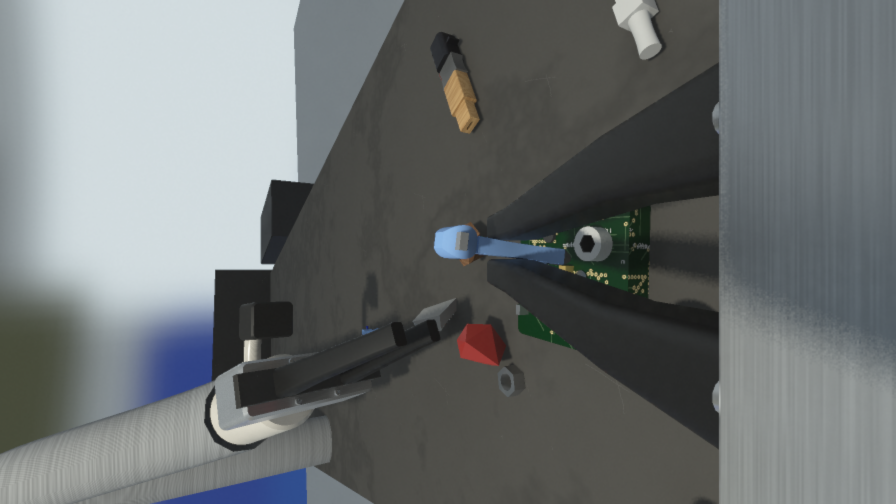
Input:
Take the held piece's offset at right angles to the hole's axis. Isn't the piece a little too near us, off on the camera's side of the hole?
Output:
Yes
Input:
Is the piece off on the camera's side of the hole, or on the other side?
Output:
the camera's side
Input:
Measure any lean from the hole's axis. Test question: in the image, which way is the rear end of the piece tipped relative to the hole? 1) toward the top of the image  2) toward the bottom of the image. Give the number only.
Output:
1
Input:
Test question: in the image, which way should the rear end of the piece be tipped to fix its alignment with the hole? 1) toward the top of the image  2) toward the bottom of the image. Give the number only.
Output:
2
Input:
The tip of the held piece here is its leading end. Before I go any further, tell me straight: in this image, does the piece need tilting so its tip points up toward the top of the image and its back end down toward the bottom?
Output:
Yes
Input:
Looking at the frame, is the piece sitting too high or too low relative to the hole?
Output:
Too low
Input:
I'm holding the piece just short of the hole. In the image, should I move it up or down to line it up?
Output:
up
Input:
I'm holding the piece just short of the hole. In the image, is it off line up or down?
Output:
down
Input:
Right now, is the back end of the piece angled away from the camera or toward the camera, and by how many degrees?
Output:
Away from the camera, 7 degrees
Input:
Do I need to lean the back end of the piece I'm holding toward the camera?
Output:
Yes.
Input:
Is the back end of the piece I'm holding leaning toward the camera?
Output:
No.
